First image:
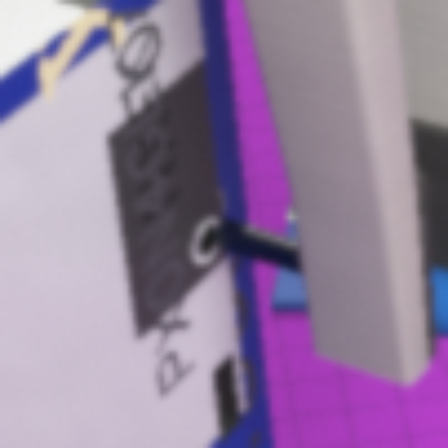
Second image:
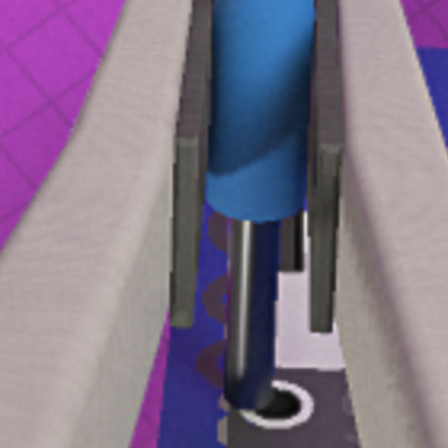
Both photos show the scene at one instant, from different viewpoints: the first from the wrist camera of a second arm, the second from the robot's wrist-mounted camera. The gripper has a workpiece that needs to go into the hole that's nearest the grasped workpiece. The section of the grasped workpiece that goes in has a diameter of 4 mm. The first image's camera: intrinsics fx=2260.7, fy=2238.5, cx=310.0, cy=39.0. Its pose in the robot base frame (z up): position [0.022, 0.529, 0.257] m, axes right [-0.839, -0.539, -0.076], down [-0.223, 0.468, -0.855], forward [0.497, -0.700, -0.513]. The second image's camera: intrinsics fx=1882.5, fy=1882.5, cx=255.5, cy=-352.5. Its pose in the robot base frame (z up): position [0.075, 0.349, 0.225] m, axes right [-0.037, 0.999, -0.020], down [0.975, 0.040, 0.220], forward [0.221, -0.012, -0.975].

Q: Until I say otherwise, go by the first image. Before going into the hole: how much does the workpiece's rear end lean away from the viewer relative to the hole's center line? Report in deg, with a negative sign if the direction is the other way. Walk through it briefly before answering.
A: If it were straight, the workpiece would be seen about 59° from end-on
It's seen about 59° from end-on
Its rear end leans 59 - 59 = 0°
Answer: 0
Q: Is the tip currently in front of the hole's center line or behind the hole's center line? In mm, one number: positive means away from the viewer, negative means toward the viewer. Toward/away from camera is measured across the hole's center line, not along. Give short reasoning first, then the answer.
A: The first image: tip at (218, 231), hole at (207, 240)
The second image: tip at (247, 401), hole at (275, 404)
Let g be the gap along the axis, d the offset away from the first image's camera, and s the offset downward in the first image
s ≈ -1.5 mm
In the first image it looks 0.9 mm out along the axis: 0.86 g + 0.51 d = 0.9
In the second image it looks -2.2 mm across the axis (right is positive): -0.75 d + 0.66 s = -2.2
Solving: g = 0.1 mm, d = 1.6 mm
Answer: 1.6
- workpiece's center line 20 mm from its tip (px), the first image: (353, 275)
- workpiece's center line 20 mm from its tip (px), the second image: (257, 171)
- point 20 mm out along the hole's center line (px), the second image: (285, 174)
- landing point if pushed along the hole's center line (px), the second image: (247, 403)
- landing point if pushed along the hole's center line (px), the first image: (217, 231)
